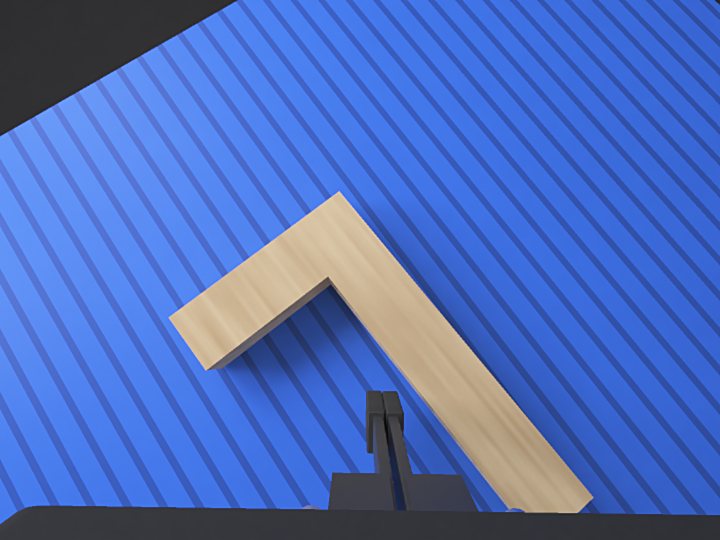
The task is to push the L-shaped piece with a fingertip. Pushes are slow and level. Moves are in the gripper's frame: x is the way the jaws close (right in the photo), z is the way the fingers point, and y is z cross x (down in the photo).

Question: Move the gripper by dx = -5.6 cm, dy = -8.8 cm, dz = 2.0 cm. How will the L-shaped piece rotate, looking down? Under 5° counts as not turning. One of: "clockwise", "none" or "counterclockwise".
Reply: clockwise

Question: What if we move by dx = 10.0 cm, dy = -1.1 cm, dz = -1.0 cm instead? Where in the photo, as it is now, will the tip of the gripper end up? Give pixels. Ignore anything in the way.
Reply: (666, 394)

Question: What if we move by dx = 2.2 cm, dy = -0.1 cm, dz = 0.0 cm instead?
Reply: (439, 407)
